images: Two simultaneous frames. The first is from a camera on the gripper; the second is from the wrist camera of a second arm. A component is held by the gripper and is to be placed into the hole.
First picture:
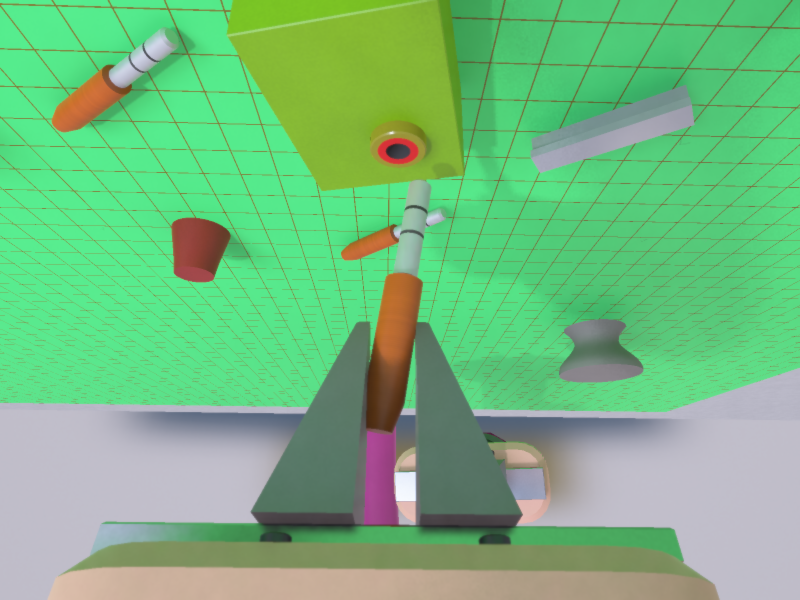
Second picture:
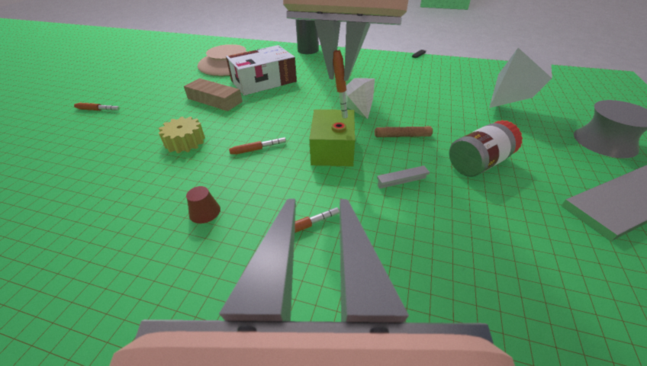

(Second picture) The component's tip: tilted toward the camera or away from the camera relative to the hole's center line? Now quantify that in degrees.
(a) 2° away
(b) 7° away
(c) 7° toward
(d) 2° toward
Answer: d
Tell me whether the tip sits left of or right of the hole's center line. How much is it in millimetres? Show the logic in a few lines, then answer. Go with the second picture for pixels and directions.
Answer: Tip at (345,117), hole at (339,125)
Gap along the axis ≈ 10.8 mm
Pushed straight in, it lands at (344,126)
Its miss has a component of 5.8 px right
Scale that way ≈ 0.93 px/mm
Offset = 5.8 / 0.93 = 6.2 mm
Answer: right, 6.2 mm
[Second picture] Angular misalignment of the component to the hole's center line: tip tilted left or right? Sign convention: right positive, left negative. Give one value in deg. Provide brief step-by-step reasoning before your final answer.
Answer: Tip at (345,117)
50 mm back along its center line: (339,70)
If it were straight, that would be at (346,70)
The difference has a component of 7.4 px left
At about 1.06 px/mm, that's 7.4 / 1.06 = 7.0 mm
Its rear end leans asin(7.0 / 50) = 8° that way, so its tip points right
Answer: 8
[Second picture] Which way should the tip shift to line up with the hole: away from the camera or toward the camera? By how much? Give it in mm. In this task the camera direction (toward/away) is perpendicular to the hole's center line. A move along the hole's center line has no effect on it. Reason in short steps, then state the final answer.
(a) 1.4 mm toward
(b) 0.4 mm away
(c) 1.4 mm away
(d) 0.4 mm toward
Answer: The second picture: tip at (345,117), hole at (339,125)
The first picture: tip at (420,184), hole at (398,151)
Let g be the gap along the axis, d the offset away from the second picture's camera, and s the offset to the right in the second picture
s ≈ 6.2 mm
In the second picture it looks 8.4 mm out along the axis: 0.85 g + 0.53 d - 0.01 s = 8.4
In the first picture it looks 8.6 mm out along the axis: 0.79 g - 0.6 d - 0.13 s = 8.6
Solving: g = 10.8 mm, d = -1.4 mm
Answer: c
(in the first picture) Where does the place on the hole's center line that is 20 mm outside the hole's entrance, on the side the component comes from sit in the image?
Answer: (397,212)
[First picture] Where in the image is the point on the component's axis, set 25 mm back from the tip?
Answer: (407,264)
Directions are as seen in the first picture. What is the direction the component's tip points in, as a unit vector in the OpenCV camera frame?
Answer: [0.16, -0.91, 0.38]
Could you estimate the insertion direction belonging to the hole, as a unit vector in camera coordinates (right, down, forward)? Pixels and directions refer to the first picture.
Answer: [0.01, -0.93, 0.37]
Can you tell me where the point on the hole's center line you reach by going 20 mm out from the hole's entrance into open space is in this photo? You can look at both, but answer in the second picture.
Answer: (339,108)
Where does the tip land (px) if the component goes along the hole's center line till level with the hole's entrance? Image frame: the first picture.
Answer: (420,152)
